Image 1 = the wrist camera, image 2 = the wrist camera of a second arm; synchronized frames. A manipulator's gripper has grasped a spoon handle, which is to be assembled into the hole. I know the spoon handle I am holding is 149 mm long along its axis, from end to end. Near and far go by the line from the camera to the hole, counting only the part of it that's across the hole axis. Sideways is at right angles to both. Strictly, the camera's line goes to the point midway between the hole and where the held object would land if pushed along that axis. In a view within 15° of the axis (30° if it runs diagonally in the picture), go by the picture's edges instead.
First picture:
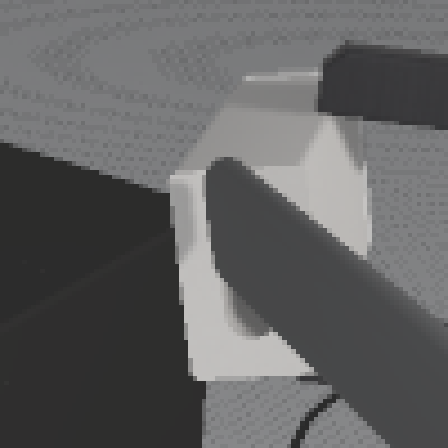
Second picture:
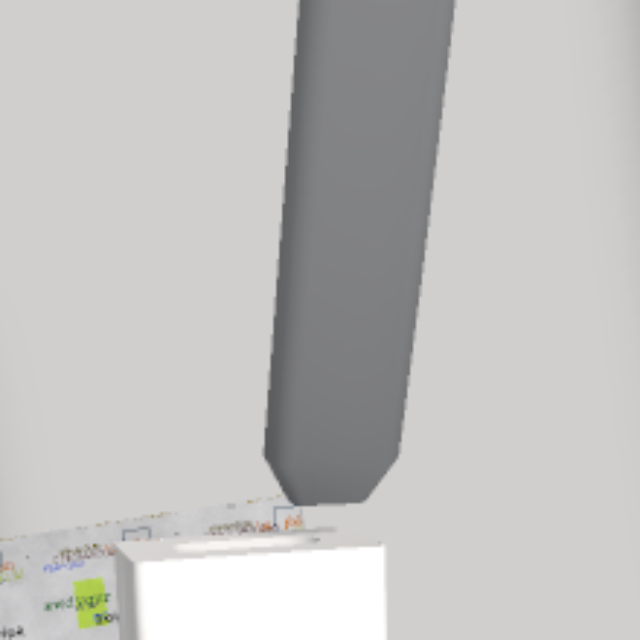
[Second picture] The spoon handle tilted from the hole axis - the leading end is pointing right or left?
Left
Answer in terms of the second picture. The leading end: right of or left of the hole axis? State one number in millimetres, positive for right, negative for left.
7
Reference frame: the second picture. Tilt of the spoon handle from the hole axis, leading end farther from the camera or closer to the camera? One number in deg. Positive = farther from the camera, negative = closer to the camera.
24
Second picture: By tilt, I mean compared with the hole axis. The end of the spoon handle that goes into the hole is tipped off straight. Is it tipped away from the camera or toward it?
away
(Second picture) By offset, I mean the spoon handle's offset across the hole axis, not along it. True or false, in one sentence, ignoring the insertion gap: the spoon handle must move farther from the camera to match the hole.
False, it must not move farther from the camera.
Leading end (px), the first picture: (218, 208)
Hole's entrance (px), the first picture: (247, 274)
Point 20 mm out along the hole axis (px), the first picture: (208, 350)
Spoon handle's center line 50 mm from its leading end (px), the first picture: (405, 376)
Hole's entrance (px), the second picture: (245, 543)
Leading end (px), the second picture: (327, 497)
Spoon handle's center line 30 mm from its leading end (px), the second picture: (364, 136)
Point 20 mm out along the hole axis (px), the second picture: (236, 288)
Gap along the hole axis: 3 mm
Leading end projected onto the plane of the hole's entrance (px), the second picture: (328, 535)
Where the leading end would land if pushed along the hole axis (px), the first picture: (224, 198)
